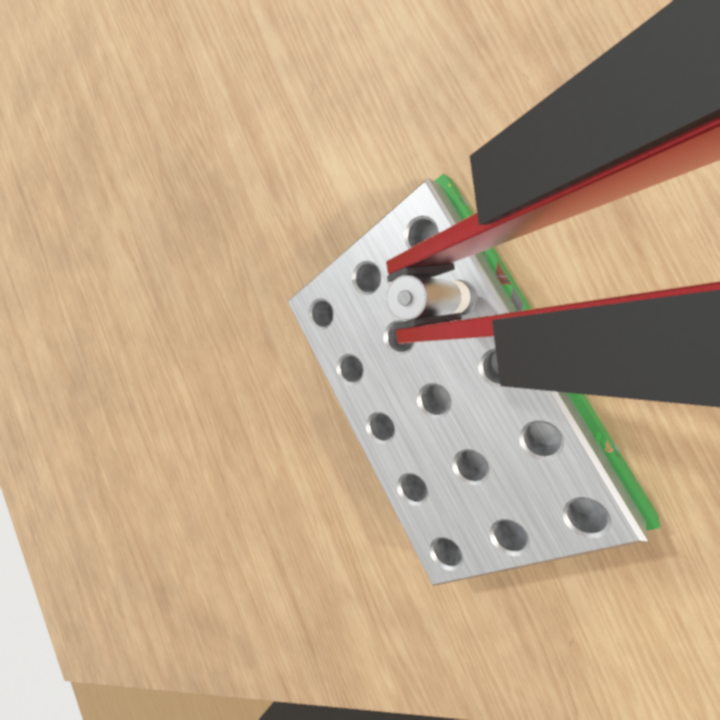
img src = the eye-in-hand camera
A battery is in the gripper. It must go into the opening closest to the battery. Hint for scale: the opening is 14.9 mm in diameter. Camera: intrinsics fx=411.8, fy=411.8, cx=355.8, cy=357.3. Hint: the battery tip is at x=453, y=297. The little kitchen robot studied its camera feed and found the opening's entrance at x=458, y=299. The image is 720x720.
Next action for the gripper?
Tilt the battery's tail end 2° away from the camera, pivoting on its tip. Move the battery 0.9 mm down in the image and 1.7 mm away from the camera. Then push it straight in.

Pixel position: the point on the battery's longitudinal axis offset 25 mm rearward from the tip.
x=432, y=297

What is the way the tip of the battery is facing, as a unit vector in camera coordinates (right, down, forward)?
[0.51, -0.13, 0.85]

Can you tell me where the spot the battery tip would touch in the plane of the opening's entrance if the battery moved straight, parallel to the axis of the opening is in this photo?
x=462, y=297

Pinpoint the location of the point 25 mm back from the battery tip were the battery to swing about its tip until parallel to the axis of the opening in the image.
x=430, y=298
